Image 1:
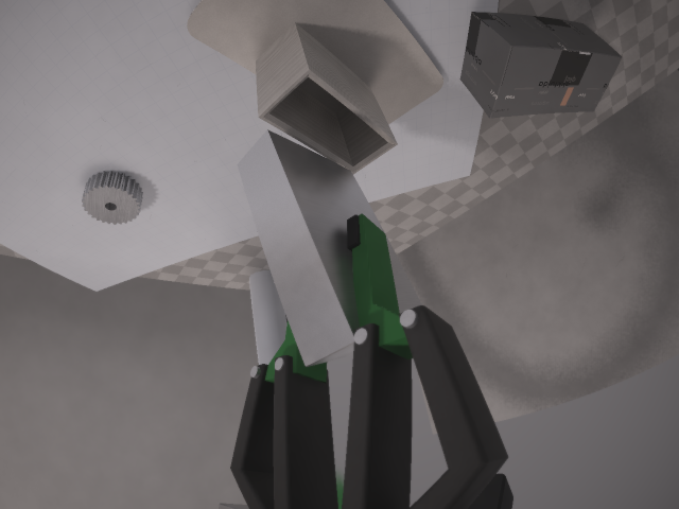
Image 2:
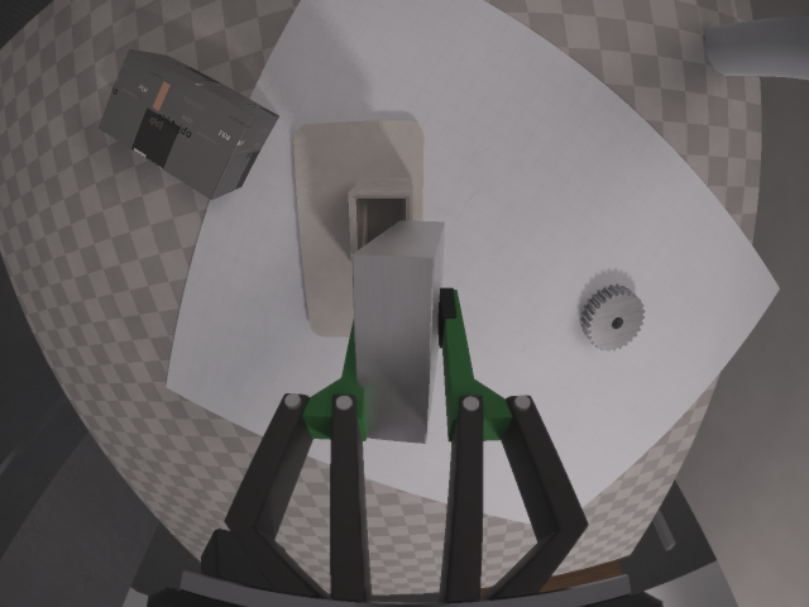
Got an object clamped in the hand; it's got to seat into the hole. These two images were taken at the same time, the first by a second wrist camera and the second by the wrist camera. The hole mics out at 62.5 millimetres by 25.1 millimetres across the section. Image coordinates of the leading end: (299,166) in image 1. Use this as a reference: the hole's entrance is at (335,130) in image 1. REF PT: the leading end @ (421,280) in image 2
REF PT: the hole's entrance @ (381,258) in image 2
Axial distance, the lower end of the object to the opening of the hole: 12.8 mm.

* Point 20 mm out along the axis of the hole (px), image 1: (343,159)
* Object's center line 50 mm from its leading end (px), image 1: (339,254)
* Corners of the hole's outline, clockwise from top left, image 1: (269,116), (308,79), (389,145), (354,169)
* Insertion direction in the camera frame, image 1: [-0.21, -0.88, 0.43]
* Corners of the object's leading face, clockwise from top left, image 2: (400,220), (444,221), (440,335), (399,333)
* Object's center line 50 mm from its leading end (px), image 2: (408,313)
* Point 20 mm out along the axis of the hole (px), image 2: (378,272)
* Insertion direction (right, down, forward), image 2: [0.01, -0.44, 0.90]
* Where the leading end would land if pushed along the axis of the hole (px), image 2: (420,270)
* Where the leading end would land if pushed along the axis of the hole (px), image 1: (296,148)
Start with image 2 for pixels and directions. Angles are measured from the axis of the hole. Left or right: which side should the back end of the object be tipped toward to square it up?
Right
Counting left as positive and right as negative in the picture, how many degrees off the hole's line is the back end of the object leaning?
7°
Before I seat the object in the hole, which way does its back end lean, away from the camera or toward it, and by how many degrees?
Toward the camera, by 8 degrees.
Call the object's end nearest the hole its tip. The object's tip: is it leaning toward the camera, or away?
away
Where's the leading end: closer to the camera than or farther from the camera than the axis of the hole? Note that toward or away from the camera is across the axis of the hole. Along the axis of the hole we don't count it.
Farther
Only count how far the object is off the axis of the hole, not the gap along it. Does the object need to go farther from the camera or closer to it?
Closer to the camera, by 5.7 mm.
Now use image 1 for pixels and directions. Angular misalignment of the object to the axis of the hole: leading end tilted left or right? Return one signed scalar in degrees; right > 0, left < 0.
-10
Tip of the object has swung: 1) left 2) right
1
